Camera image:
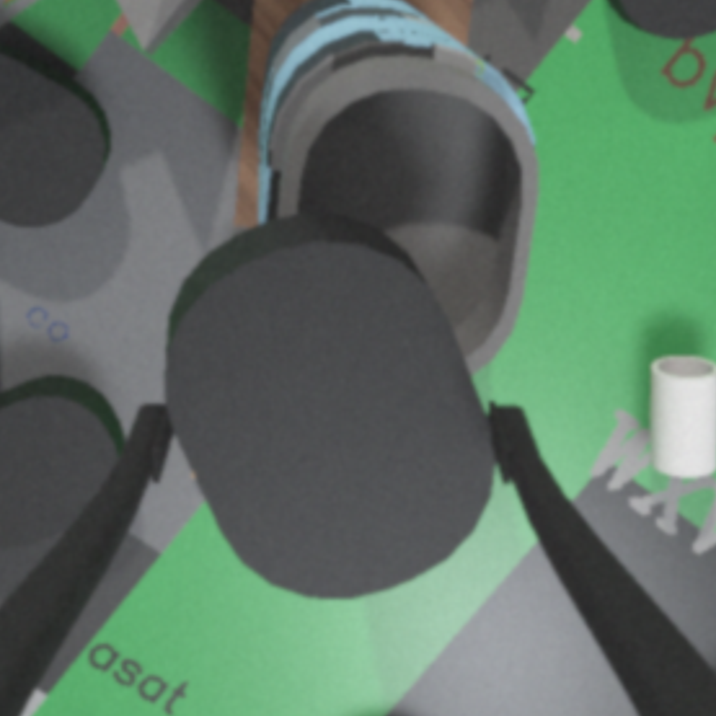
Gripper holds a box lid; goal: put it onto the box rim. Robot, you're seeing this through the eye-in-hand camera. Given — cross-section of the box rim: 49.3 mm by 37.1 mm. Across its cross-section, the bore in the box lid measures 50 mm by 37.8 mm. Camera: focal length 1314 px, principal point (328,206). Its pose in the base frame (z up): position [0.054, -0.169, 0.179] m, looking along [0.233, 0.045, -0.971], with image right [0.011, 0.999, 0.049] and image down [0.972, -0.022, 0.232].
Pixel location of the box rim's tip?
(406,236)
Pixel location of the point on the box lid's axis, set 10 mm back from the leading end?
(328,408)
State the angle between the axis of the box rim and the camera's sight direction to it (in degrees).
16 deg
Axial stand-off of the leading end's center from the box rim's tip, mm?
1 mm
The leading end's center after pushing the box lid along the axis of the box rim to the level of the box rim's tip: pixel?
(321,379)
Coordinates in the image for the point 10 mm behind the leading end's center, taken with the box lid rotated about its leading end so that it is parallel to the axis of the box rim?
(324,408)
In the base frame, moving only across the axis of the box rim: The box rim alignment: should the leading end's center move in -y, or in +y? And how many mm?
+y, 13 mm
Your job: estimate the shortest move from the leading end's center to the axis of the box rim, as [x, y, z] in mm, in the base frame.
[-21.8, 12.8, 0.0]
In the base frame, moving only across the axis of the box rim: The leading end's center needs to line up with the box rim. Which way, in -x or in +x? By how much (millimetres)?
-x, 22 mm
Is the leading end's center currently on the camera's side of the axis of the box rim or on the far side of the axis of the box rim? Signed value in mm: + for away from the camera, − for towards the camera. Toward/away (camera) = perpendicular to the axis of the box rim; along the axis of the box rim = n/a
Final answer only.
18
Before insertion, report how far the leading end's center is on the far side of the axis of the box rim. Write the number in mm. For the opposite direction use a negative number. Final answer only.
18
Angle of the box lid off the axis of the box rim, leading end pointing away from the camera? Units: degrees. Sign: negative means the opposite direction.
-1
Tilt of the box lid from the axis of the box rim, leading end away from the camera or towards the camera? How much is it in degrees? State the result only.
towards, 1 deg
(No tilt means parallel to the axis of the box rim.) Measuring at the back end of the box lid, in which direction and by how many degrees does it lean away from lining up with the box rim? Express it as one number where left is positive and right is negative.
-3°
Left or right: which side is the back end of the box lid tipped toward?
Right
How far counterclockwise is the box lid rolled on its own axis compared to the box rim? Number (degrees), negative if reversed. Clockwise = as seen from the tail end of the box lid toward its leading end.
28
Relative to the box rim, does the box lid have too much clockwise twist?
No.
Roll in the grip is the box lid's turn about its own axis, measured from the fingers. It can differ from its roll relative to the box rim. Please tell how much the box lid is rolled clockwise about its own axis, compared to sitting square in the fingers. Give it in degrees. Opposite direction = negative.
-22
